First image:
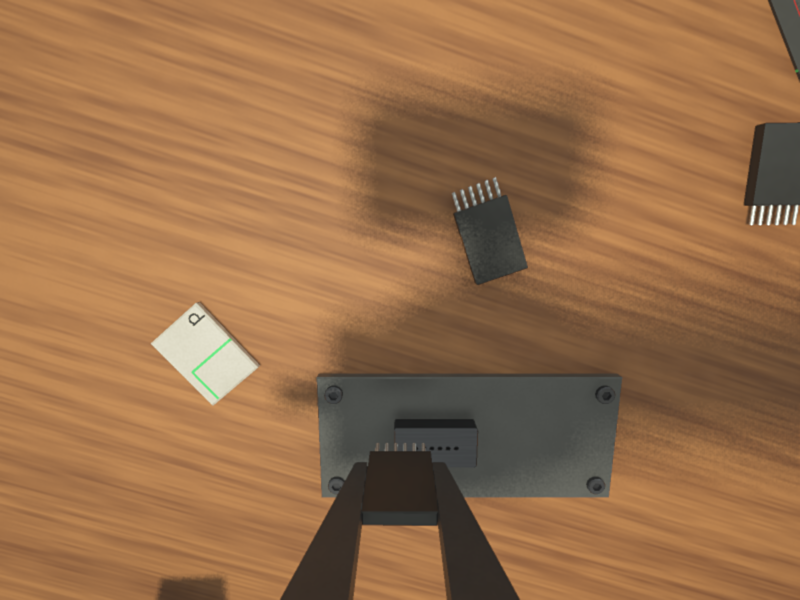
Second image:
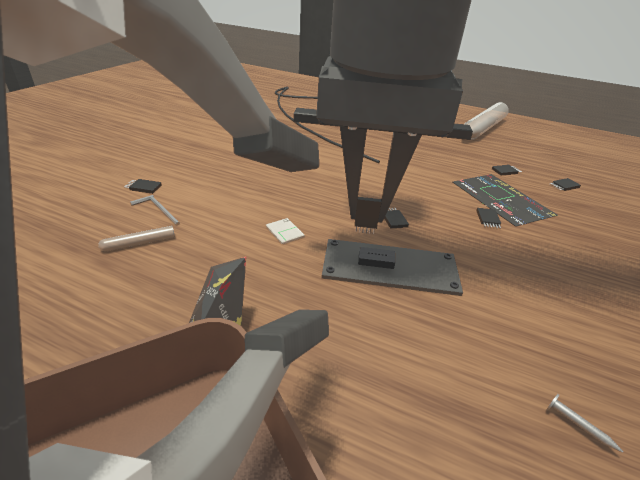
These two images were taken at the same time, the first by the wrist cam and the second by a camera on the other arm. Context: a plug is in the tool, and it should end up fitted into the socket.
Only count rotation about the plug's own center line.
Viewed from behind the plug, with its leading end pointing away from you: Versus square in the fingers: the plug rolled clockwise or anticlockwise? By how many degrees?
0°

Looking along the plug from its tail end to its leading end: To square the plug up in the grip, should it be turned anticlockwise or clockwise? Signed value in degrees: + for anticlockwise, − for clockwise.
0
